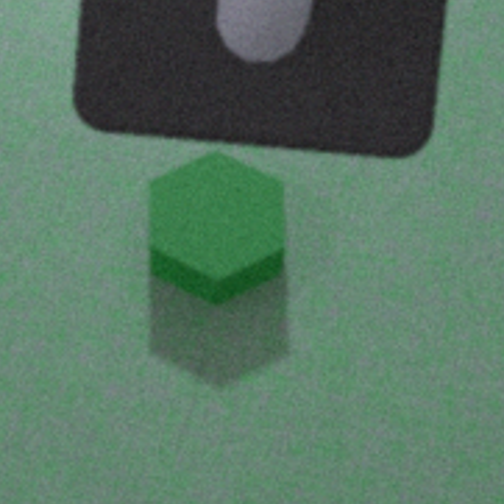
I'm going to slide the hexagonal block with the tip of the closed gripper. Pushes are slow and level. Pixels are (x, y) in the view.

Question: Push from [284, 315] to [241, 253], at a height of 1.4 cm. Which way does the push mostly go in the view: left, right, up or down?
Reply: up

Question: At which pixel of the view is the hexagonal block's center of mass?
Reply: [215, 227]

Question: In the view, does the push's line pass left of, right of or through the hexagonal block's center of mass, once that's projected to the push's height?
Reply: Through it

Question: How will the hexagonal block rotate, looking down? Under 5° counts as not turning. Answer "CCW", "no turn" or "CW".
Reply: no turn
